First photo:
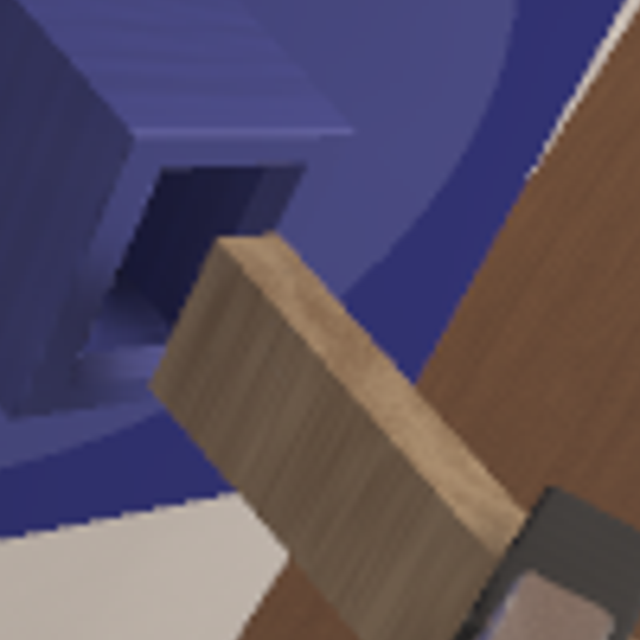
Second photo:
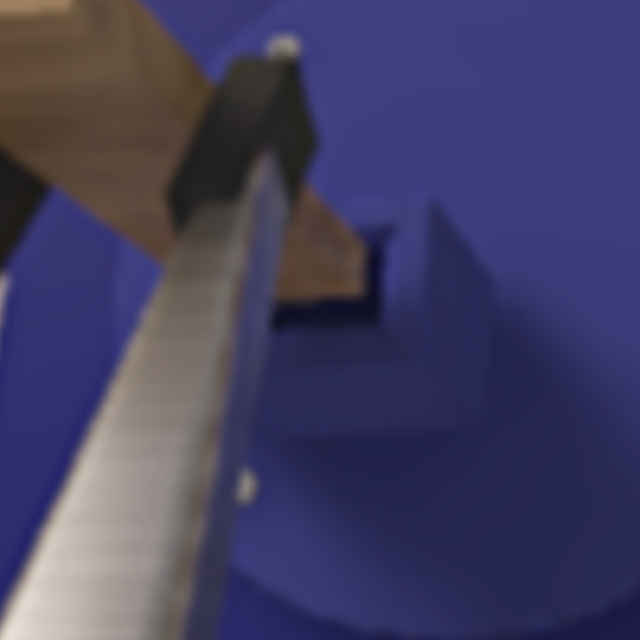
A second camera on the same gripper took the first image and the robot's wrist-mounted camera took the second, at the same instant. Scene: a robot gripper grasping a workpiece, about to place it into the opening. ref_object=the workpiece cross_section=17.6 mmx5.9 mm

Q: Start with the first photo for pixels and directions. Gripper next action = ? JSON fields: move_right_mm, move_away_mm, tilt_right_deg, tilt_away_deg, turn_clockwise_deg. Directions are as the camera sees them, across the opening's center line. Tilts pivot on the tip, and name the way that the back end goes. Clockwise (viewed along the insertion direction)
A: {"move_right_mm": 0.3, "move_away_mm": -1.0, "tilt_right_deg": 0, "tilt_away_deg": 0, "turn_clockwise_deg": 0}
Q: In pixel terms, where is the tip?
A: (207, 304)
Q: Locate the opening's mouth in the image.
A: (186, 275)
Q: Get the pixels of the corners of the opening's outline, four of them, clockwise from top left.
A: (175, 184), (279, 181), (196, 357), (94, 369)
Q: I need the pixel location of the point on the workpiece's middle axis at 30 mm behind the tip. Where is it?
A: (414, 545)
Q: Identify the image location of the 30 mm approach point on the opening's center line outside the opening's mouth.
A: (392, 515)
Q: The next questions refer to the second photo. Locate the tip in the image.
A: (289, 274)
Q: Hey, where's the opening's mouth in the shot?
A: (289, 285)
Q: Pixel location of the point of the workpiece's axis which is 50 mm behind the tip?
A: (108, 112)
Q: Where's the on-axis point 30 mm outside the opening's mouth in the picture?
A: (194, 202)
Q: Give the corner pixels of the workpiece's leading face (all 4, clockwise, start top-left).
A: (224, 259), (359, 253), (356, 289), (220, 295)
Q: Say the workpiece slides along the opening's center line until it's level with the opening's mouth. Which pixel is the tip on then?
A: (297, 281)
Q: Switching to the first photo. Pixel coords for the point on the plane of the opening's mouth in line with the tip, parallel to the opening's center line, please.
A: (188, 282)
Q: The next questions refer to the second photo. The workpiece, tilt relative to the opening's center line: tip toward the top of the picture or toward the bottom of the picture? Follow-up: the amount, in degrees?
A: down, 0.1 degrees
